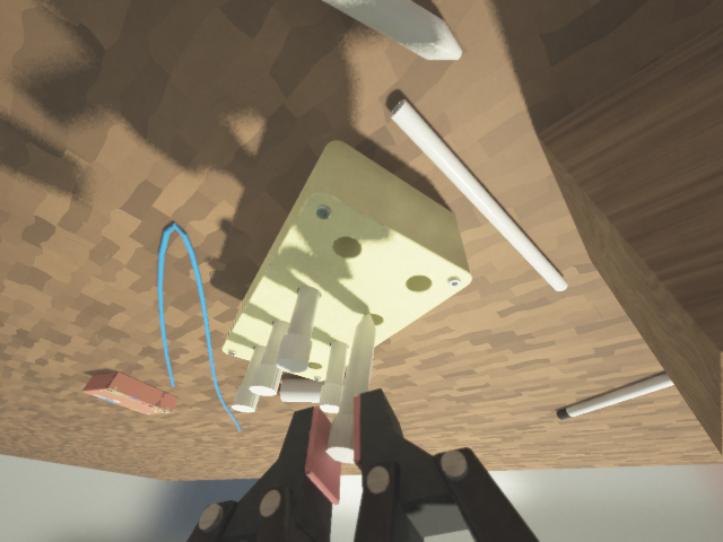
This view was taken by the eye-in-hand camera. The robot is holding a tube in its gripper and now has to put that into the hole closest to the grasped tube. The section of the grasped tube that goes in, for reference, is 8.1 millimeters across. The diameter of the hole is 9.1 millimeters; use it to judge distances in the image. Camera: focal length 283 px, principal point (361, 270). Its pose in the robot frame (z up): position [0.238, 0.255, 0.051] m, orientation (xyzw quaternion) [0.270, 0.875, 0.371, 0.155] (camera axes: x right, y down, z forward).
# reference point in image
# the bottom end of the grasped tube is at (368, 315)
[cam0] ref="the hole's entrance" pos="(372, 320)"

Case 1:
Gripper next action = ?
Swing the tube's tail end 4° to the right and 9° further from the camera, pivoting on its tip. Move the tube 1.8 mm to the right and 3.6 mm further from the camera. Then slide it straight in.

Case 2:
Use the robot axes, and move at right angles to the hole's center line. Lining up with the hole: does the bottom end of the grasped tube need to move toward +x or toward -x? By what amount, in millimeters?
0.7 mm +x

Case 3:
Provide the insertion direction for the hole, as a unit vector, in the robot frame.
[0.00, 0.00, -1.00]

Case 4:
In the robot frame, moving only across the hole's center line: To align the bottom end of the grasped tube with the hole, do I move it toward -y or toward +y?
+y

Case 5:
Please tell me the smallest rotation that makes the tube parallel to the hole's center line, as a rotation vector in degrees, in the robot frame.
[-10, 2, 0]

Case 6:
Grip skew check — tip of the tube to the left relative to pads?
No

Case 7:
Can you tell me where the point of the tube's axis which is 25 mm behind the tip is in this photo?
(359, 370)

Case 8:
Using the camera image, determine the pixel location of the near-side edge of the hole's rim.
(372, 314)

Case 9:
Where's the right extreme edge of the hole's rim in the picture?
(383, 320)

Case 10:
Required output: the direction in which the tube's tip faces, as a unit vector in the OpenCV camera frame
[0.14, -0.61, 0.78]

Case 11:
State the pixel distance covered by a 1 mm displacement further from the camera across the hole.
1.3

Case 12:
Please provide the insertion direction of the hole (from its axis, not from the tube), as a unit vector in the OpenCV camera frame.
[0.07, -0.73, 0.68]

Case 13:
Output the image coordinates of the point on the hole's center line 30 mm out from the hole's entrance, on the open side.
(368, 394)

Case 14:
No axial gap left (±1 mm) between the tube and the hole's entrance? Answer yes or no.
Yes

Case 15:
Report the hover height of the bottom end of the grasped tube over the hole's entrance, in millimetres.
0.3

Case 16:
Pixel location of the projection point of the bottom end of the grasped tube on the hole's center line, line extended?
(372, 320)

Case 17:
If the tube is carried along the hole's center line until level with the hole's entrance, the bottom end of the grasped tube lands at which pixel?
(368, 315)

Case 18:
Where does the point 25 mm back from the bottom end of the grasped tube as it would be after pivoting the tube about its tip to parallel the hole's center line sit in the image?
(364, 376)
